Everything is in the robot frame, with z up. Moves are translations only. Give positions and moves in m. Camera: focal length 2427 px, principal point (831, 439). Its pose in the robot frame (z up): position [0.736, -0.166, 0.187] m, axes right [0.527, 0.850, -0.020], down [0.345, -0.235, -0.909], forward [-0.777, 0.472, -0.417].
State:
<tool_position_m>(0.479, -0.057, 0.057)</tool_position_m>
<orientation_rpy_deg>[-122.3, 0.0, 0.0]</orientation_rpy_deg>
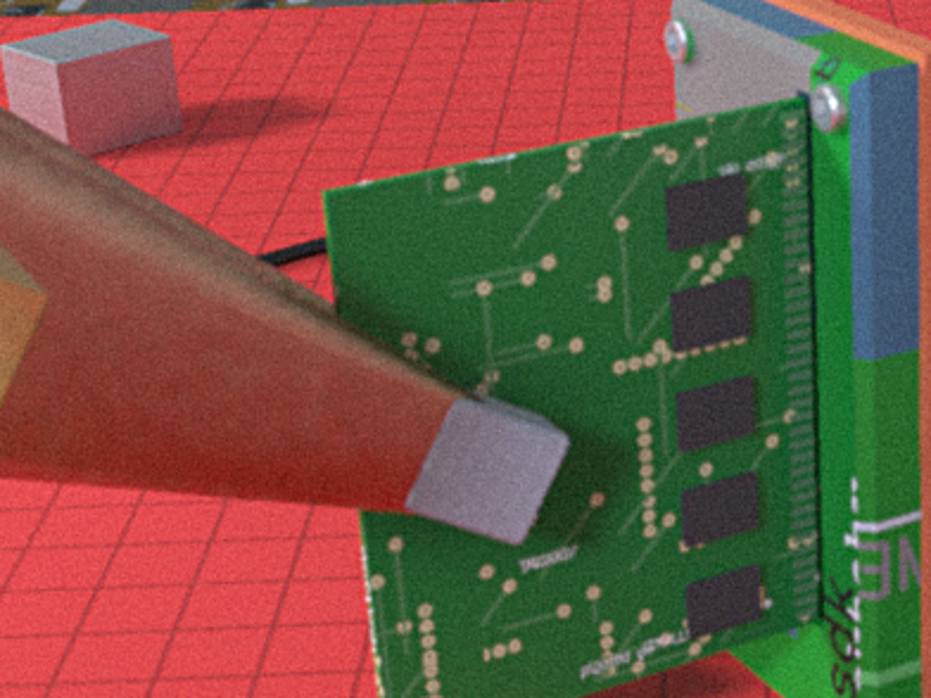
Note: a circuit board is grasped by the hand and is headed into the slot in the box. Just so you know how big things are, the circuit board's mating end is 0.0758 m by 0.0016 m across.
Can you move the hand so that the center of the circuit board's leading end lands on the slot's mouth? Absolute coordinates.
(0.479, -0.057, 0.057)
